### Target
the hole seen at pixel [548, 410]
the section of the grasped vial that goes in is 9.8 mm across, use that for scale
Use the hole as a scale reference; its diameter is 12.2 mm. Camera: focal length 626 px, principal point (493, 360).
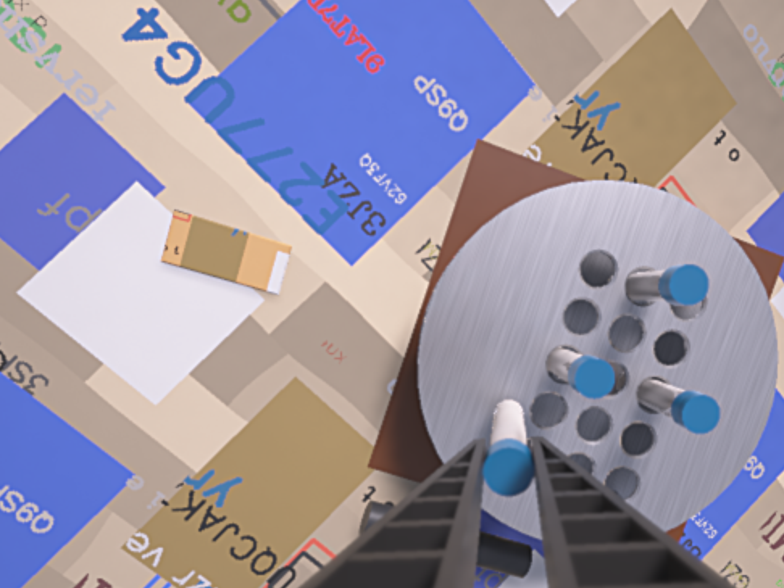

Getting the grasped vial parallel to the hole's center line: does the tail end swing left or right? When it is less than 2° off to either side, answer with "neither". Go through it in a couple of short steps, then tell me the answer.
Leading end at (508, 413)
50 mm back along its center line: (508, 453)
If it were straight, that would be at (535, 450)
The difference has a component of 26.5 px left
At about 3.85 px/mm, that's 26.5 / 3.85 = 6.9 mm
Its tail end leans asin(6.9 / 50) = 8° that way, so its leading end points right
Answer: right
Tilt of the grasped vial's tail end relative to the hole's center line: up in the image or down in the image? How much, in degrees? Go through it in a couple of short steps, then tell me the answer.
Leading end at (508, 413)
50 mm back along its center line: (508, 453)
If it were straight, that would be at (535, 450)
The difference has a component of 2.3 px down in the image
At about 3.81 px/mm, that's 2.3 / 3.81 = 0.6 mm
Its tail end leans asin(0.6 / 50) = 1° that way, so its leading end points up in the image
Answer: 1° down
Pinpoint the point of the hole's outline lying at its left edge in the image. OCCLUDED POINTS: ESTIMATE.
(531, 411)
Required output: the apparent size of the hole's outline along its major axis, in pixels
35
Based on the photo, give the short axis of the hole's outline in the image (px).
34
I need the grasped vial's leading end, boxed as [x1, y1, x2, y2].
[495, 401, 521, 426]
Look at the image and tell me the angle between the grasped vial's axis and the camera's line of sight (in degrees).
12
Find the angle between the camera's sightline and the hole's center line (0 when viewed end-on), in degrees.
16
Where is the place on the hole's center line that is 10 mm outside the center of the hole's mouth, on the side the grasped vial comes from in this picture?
(555, 416)
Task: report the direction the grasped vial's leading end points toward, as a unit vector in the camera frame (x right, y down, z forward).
[0.02, -0.12, 0.99]
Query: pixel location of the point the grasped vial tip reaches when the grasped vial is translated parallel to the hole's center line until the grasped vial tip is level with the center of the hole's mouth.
(506, 411)
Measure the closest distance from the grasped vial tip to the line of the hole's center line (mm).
14.6
